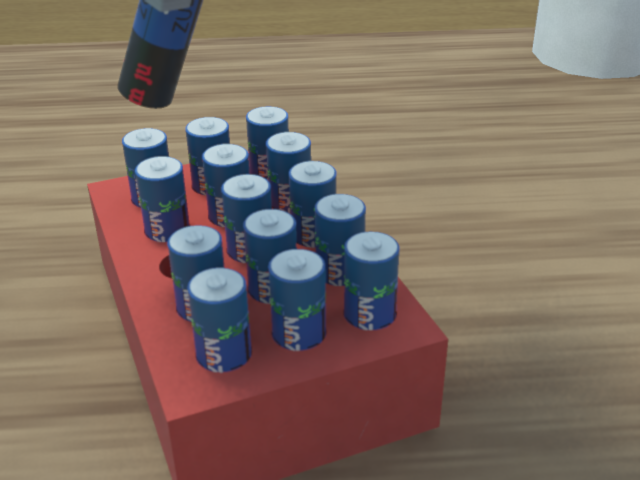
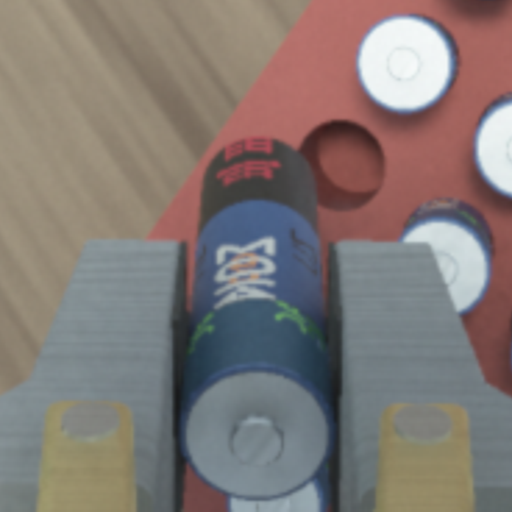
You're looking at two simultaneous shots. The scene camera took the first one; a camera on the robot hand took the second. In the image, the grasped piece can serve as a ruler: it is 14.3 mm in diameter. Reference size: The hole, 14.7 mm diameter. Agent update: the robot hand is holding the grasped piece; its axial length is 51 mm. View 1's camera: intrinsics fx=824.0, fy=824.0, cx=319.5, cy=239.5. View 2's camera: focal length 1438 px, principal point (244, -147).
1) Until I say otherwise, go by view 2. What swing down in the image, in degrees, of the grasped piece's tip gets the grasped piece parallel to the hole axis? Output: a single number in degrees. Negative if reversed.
20

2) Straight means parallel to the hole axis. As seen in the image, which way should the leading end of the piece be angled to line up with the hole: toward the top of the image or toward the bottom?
bottom

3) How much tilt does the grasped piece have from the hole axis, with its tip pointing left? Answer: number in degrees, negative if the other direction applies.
9

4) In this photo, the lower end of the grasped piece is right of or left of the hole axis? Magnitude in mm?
3.7 mm left

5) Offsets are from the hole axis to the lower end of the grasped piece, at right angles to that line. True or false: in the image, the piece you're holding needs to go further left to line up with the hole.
False

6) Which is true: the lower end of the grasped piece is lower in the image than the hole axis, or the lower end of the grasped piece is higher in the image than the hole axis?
Higher

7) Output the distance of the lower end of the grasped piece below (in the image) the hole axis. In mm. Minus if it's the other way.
-2.4
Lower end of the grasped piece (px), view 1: (144, 93)
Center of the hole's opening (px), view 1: (183, 264)
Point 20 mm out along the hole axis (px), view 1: (176, 208)
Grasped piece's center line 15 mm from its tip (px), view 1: (159, 42)
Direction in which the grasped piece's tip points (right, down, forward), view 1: [-0.36, 0.74, 0.57]
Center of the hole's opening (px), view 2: (340, 165)
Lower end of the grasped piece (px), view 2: (258, 188)
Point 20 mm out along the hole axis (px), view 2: (324, 178)
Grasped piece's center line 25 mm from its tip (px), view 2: (257, 292)
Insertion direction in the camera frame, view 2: [0.18, 0.12, 0.98]
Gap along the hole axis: 56.1 mm
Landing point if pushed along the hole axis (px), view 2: (318, 150)
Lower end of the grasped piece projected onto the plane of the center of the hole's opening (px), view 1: (169, 268)
